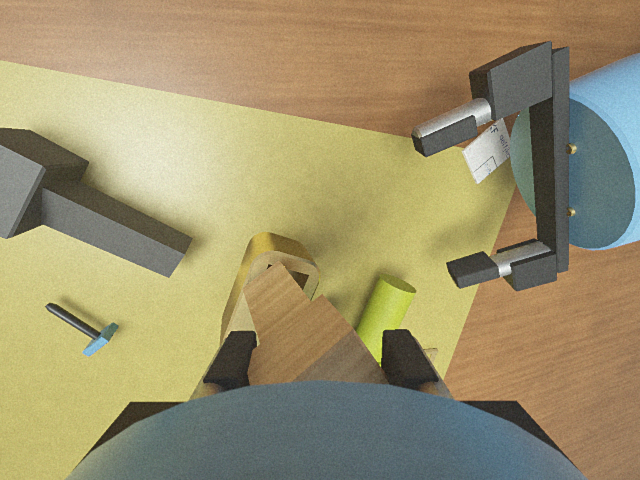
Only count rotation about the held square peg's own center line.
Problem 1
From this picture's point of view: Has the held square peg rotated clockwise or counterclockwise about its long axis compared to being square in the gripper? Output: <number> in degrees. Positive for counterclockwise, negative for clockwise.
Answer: 31
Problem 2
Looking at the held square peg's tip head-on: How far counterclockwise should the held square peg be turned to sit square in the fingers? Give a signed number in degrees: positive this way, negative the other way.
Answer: 31
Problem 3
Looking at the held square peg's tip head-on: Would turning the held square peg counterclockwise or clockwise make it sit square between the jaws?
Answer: Counterclockwise
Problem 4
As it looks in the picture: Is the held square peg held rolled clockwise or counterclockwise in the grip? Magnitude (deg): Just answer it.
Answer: Counterclockwise, 31°
